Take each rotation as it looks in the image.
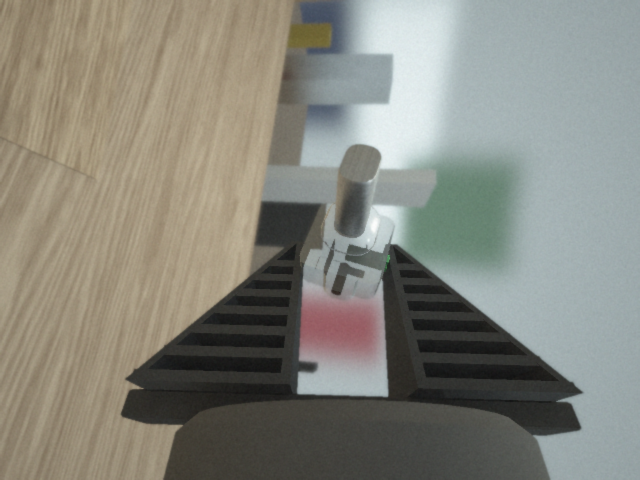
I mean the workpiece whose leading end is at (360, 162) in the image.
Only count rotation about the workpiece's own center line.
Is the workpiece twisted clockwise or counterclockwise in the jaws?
Clockwise
